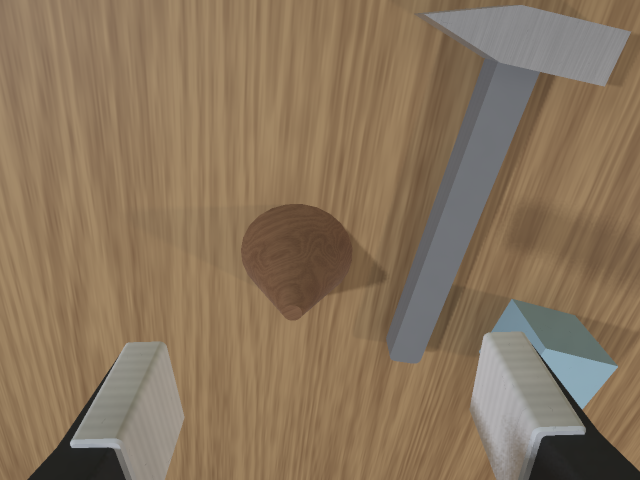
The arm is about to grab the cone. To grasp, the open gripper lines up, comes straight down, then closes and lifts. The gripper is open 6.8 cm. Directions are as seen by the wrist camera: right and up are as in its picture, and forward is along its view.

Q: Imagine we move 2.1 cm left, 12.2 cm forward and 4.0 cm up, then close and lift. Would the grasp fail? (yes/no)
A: yes
